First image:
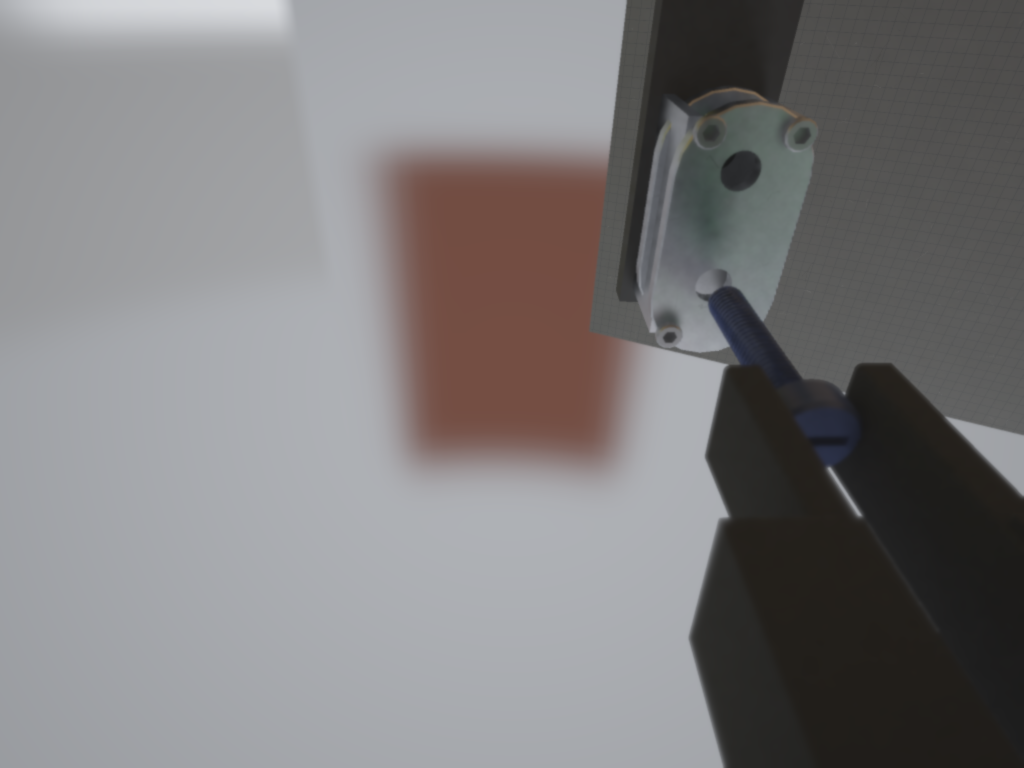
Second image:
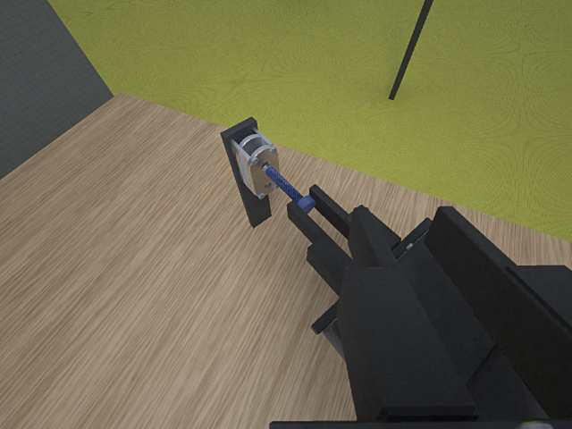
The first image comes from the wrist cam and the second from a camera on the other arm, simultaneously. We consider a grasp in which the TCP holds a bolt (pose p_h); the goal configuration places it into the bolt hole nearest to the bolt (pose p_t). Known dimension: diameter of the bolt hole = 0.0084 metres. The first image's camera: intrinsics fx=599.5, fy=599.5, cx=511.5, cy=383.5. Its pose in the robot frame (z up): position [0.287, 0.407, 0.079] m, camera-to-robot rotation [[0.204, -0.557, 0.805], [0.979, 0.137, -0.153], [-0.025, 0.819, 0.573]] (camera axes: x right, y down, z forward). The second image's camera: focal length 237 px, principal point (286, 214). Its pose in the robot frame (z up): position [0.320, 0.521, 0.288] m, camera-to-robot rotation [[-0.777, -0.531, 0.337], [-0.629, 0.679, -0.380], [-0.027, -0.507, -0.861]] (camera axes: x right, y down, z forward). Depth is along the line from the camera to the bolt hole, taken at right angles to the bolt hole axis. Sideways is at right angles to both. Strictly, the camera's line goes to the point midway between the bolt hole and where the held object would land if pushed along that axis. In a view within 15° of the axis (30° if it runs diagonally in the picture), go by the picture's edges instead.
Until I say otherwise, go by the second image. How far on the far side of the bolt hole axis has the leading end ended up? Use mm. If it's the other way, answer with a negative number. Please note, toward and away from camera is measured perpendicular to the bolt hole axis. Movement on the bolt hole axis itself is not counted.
-1

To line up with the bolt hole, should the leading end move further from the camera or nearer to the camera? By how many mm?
Further, 1 mm
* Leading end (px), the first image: (724, 300)
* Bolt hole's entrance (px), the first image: (713, 285)
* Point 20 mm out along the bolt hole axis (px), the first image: (740, 328)
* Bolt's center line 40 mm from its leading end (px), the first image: (793, 408)
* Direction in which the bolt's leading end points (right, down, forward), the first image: [0.00, -0.57, 0.82]
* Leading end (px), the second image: (268, 170)
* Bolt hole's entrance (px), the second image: (265, 166)
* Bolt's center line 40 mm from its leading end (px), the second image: (300, 201)
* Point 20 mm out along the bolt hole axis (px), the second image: (280, 180)
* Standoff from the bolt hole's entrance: 6 mm
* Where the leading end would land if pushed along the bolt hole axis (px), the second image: (264, 166)
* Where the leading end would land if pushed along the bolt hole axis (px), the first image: (717, 289)

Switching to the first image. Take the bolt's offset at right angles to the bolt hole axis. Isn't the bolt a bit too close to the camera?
No

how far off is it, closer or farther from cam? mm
farther, 1 mm
